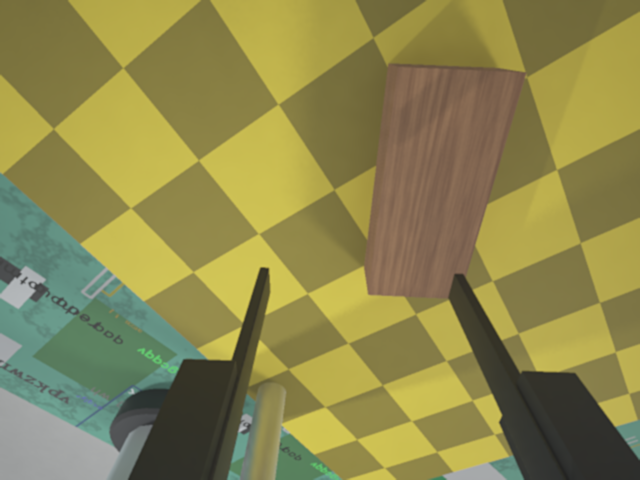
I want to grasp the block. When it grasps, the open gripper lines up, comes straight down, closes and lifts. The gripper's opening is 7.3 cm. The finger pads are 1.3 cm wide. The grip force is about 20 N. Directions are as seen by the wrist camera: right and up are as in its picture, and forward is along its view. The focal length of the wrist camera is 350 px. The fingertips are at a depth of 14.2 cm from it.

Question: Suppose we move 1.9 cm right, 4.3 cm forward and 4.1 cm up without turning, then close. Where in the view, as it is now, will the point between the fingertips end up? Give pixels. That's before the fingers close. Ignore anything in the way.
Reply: [385, 195]

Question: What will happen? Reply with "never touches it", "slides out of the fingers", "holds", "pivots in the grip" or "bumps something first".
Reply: bumps something first
